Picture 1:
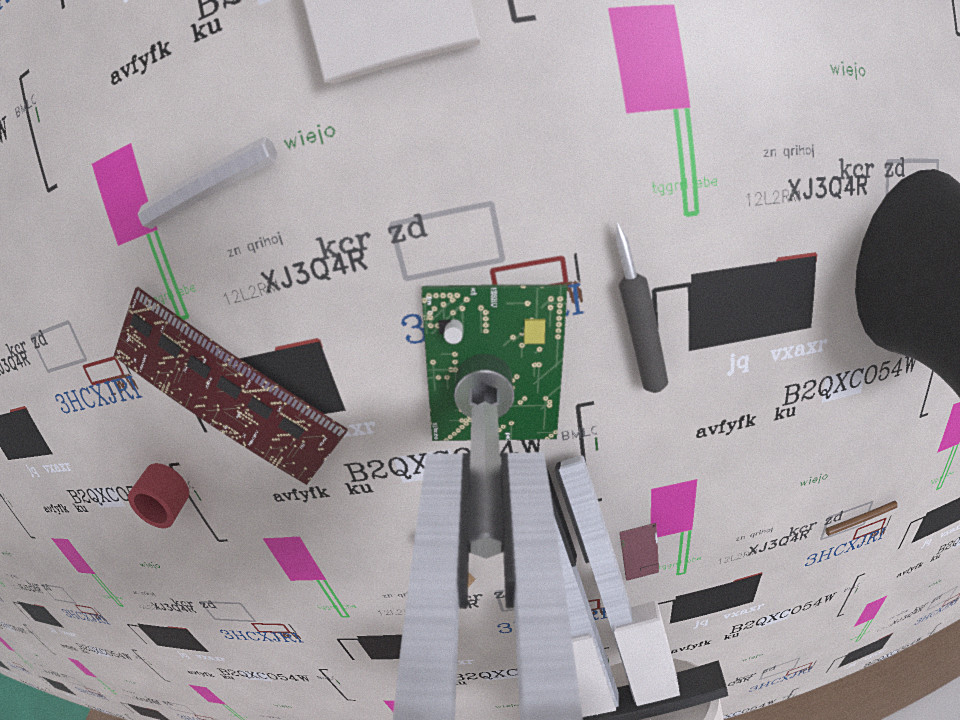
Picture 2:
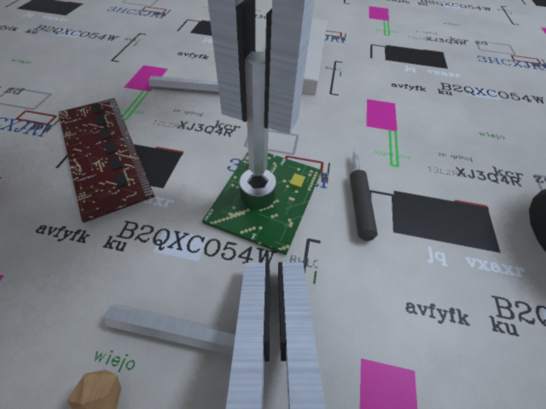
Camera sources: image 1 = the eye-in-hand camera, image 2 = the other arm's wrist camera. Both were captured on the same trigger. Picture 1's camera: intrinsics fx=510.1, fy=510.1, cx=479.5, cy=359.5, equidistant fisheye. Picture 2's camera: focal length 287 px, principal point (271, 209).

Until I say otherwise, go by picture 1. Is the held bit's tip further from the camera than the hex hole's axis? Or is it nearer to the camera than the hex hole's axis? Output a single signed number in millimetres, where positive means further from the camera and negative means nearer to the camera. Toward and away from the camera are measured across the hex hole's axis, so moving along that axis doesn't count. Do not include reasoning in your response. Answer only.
0.0
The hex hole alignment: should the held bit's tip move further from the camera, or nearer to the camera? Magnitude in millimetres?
0.0 mm
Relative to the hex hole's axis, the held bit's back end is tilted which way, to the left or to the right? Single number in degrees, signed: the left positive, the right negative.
0
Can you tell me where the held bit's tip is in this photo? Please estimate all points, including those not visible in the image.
(484, 412)
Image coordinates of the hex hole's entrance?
(484, 397)
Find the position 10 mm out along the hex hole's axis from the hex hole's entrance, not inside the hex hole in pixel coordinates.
(484, 414)
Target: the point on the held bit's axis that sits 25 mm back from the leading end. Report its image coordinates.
(485, 466)
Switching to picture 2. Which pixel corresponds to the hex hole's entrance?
(257, 181)
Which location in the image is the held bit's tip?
(258, 168)
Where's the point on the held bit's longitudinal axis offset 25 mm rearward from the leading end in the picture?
(257, 126)
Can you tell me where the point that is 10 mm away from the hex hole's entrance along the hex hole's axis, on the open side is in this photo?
(257, 167)
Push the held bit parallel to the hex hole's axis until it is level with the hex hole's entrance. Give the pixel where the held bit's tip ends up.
(258, 181)
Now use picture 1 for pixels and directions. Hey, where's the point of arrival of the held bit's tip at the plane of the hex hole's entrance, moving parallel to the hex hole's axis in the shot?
(484, 397)
